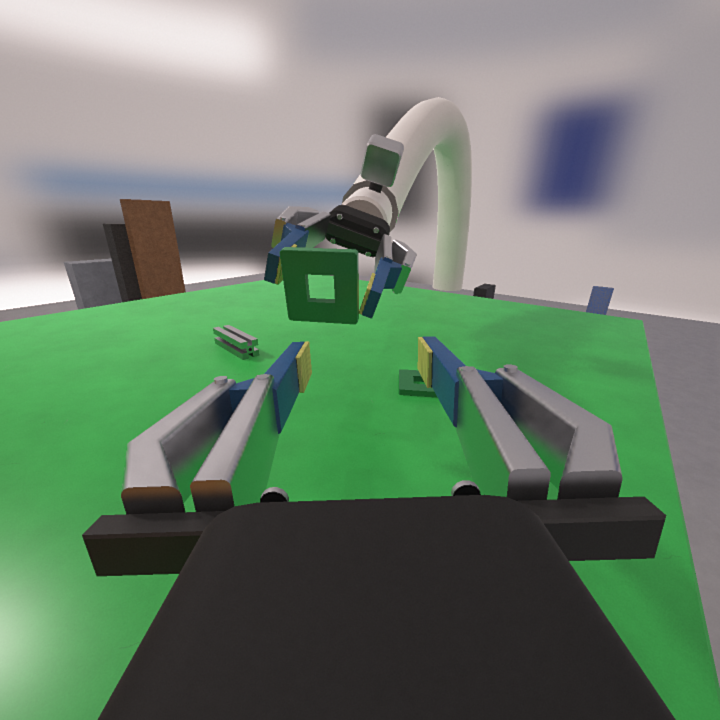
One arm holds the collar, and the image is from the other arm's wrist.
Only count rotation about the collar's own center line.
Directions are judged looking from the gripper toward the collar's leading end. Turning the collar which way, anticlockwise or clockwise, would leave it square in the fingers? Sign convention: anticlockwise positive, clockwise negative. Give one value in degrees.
18
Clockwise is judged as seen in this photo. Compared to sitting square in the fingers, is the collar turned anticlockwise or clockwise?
Anticlockwise
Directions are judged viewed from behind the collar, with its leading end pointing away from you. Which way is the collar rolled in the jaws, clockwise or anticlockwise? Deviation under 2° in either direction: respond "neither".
Clockwise
